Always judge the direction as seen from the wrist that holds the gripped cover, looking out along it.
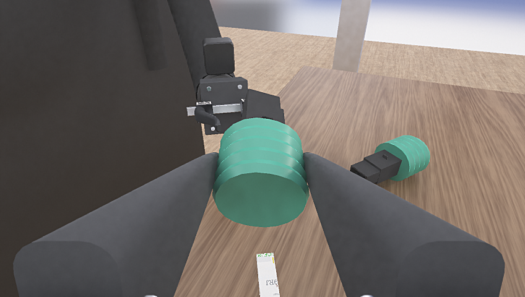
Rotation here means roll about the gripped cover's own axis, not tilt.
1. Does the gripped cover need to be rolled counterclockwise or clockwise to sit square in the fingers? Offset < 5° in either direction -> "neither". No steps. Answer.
counterclockwise
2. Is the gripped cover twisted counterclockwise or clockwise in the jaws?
clockwise
